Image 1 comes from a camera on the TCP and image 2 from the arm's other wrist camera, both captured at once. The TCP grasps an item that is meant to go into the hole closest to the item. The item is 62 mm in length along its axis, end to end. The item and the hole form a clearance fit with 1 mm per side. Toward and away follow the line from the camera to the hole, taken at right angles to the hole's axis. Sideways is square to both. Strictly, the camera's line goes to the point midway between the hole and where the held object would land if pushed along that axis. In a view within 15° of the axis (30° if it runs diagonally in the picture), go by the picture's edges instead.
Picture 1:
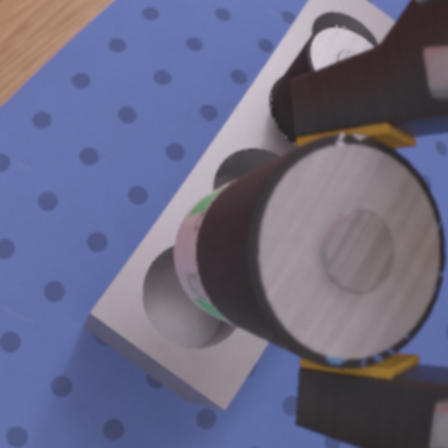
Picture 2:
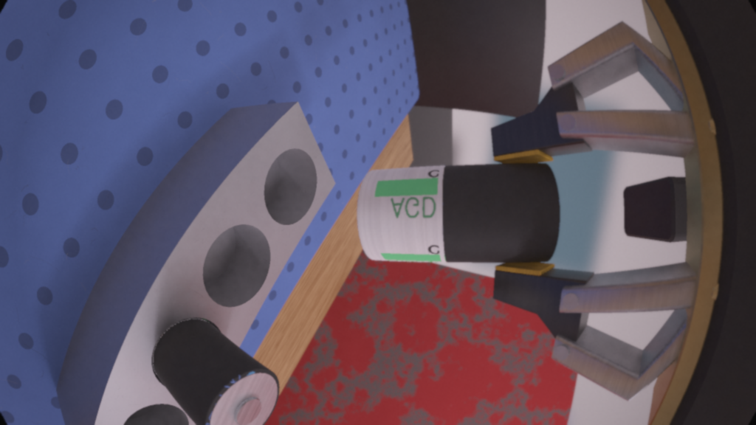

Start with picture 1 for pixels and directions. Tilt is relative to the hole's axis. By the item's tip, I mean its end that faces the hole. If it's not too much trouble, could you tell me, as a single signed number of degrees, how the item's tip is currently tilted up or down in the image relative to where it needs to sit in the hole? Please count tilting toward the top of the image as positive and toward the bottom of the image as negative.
+9.0°
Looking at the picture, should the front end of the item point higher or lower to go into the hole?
lower
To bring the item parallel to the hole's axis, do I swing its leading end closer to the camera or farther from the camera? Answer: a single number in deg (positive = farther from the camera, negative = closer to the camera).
-8.9
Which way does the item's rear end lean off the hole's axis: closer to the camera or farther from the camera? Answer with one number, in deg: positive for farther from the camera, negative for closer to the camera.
-8.9
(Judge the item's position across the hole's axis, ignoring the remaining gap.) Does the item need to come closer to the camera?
Yes.
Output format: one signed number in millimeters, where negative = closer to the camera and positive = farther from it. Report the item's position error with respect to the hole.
2.5
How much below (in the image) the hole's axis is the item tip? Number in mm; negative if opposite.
-3.1
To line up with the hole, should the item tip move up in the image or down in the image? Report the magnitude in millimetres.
3.1 mm down
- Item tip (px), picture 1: [239, 253]
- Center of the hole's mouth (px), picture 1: [195, 294]
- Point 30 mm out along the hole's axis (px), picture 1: [223, 278]
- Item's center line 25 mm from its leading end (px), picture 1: [272, 252]
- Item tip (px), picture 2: [375, 215]
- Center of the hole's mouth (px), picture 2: [293, 187]
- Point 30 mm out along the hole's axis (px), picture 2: [349, 198]
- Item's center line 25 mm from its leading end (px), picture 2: [443, 214]
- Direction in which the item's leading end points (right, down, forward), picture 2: [-0.94, 0.02, 0.35]
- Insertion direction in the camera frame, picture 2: [-0.90, -0.20, 0.39]
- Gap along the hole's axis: 42.4 mm
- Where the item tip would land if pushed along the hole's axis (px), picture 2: [290, 195]
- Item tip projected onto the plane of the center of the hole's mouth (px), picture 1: [196, 282]
